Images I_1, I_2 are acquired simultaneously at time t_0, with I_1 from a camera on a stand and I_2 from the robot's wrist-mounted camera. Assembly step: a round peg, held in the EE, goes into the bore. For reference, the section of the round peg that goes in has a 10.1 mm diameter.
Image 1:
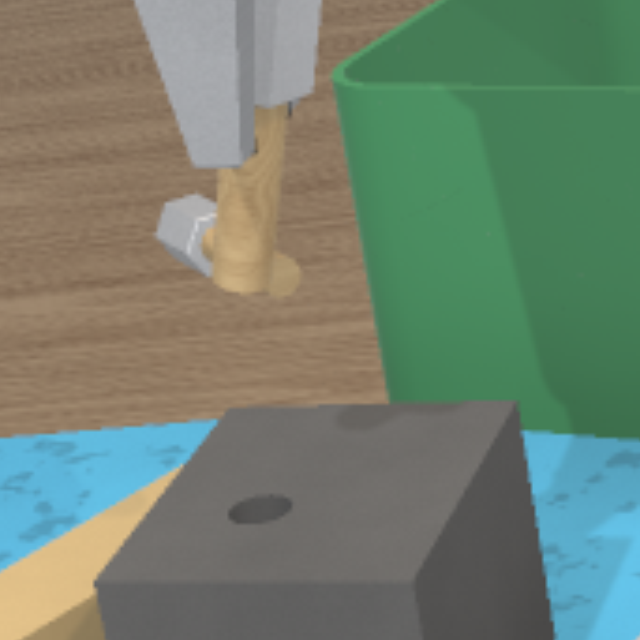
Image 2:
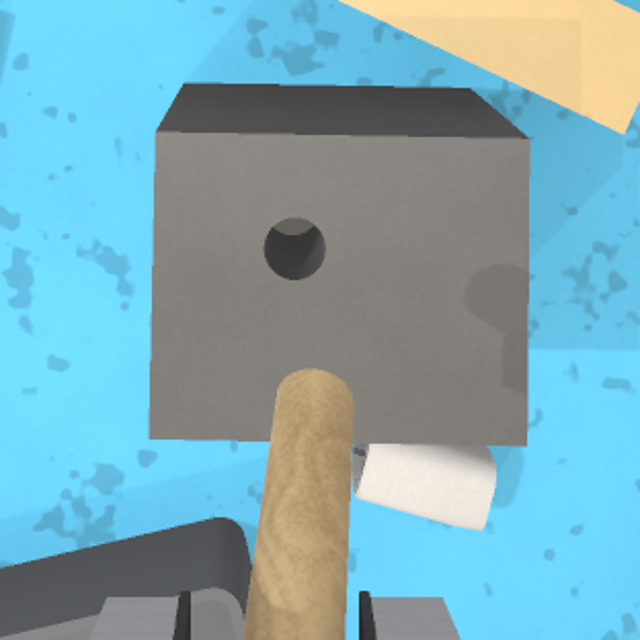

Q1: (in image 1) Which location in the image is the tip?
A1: (242, 276)

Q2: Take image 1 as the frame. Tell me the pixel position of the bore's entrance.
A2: (260, 509)

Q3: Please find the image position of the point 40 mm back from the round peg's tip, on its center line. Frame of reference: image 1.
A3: (259, 59)

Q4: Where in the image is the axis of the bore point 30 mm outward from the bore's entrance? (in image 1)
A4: (228, 344)

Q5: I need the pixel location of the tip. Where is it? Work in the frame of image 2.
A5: (314, 400)

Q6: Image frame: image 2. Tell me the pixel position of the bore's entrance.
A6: (294, 248)

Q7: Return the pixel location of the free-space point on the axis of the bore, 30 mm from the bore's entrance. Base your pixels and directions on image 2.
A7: (299, 328)

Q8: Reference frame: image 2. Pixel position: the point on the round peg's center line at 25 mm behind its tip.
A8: (296, 603)

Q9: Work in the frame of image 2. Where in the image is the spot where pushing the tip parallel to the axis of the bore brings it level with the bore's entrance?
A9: (304, 271)

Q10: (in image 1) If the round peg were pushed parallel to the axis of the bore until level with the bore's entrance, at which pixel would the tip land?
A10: (285, 504)

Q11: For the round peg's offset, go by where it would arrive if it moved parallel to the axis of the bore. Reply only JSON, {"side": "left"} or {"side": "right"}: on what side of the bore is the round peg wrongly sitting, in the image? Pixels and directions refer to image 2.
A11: {"side": "right"}

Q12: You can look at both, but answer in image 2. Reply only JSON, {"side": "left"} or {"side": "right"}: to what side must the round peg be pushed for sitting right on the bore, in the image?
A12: {"side": "left"}

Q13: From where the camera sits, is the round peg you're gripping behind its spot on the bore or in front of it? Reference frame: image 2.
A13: Behind

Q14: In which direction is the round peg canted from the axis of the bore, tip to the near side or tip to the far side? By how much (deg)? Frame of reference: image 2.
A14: Near side, 17°

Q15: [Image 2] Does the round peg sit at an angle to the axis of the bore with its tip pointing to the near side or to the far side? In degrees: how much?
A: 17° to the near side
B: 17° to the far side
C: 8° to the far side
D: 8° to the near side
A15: A

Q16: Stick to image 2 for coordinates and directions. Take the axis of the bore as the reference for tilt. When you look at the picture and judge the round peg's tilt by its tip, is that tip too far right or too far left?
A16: The tip is too far right.
